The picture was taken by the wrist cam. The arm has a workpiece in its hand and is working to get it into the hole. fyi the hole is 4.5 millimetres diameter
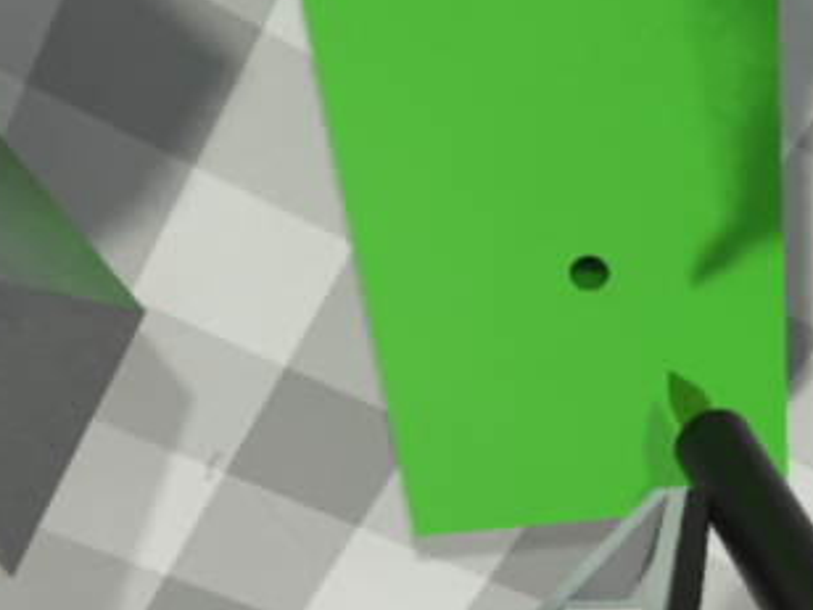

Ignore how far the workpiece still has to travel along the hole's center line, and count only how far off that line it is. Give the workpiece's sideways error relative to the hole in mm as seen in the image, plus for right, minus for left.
+7.7 mm
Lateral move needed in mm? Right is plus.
-7.7 mm
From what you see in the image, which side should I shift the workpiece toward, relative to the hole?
The left
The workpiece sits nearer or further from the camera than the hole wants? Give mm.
Further, 7.9 mm.
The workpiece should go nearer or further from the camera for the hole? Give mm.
Nearer, 7.9 mm.
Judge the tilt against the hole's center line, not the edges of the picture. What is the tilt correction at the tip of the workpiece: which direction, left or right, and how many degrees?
Right, 12°
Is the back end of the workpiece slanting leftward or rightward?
It slants rightward.
